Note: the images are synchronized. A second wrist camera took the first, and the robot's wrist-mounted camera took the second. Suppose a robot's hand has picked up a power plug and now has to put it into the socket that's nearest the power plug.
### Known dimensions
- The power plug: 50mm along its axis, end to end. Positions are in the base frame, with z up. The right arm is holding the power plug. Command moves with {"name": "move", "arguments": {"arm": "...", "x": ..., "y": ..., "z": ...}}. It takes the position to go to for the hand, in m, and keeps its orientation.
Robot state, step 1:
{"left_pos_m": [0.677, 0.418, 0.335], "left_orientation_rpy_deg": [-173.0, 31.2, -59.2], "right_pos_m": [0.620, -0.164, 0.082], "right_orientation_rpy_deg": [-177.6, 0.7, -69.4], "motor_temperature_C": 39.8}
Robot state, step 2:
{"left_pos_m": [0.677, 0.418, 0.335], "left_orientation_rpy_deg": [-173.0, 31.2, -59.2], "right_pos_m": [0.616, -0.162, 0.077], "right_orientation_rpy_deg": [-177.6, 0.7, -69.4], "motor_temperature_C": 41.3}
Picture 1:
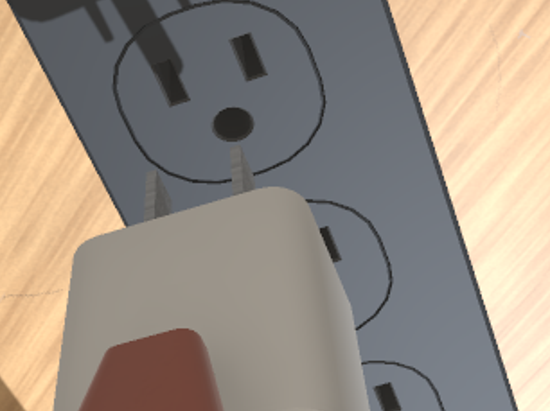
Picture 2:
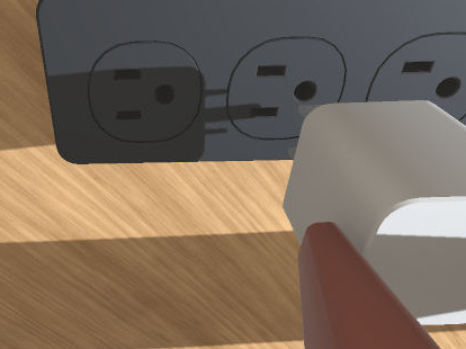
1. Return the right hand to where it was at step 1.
{"name": "move", "arguments": {"arm": "right", "x": 0.620, "y": -0.164, "z": 0.082}}
